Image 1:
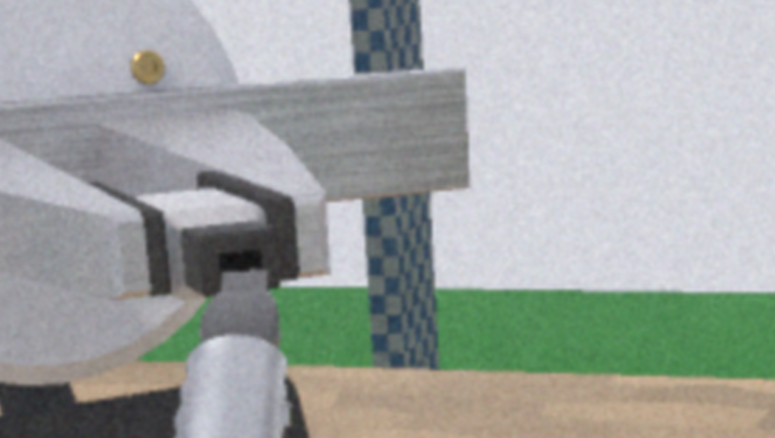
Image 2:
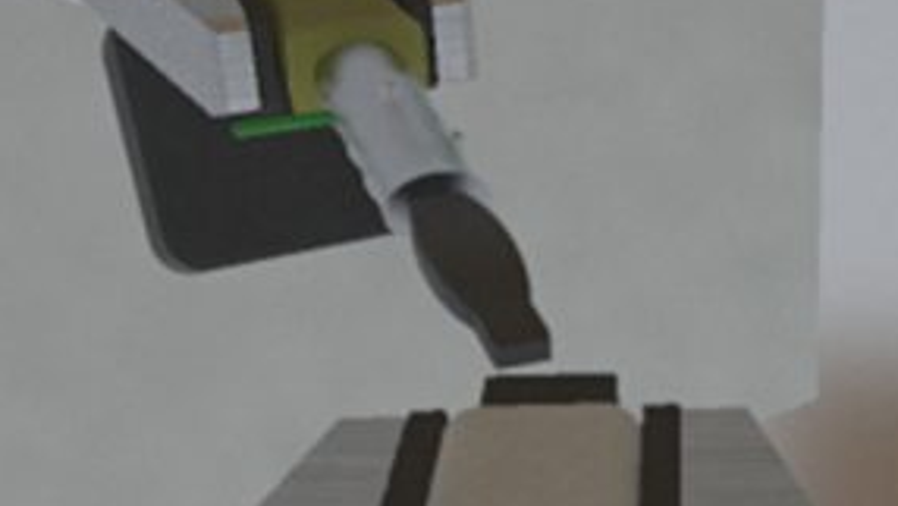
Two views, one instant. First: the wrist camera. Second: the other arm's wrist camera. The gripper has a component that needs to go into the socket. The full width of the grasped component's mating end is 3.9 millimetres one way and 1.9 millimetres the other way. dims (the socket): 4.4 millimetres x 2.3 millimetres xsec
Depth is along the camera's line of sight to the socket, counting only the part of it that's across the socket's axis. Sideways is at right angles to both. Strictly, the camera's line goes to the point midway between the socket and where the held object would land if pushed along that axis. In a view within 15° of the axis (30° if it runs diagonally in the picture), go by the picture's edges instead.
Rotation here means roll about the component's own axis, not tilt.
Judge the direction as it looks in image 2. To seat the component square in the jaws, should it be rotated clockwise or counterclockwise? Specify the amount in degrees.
0°
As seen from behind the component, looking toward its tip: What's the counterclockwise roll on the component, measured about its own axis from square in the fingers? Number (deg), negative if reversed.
0
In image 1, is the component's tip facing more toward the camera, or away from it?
away
